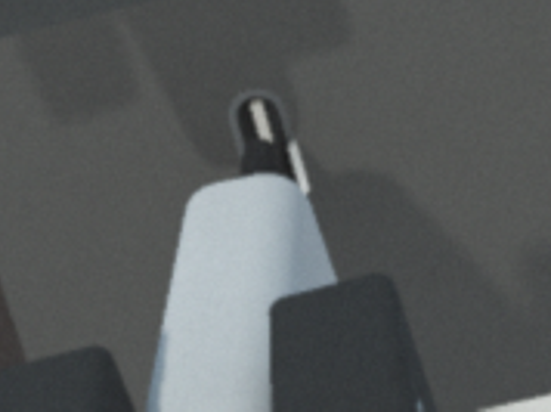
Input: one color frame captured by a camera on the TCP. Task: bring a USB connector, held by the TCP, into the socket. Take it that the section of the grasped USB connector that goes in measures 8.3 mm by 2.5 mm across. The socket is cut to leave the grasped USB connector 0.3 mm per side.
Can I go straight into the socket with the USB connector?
Not yet. Tilt the USB connector's rear end 4° to the right and 6° nearer to the camera, pivoting on its tip. Shift the USB connector 1.3 mm nearer to the camera. Then guide it straight in.
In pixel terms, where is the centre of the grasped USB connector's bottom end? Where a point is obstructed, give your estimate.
(273, 185)
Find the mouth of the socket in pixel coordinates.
(268, 151)
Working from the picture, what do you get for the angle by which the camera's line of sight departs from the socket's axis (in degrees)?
30°
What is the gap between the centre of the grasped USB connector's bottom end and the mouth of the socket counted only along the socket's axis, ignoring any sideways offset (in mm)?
2.2 mm
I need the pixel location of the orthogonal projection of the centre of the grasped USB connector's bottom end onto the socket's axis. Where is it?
(268, 168)
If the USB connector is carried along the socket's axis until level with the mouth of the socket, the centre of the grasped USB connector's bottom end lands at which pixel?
(273, 168)
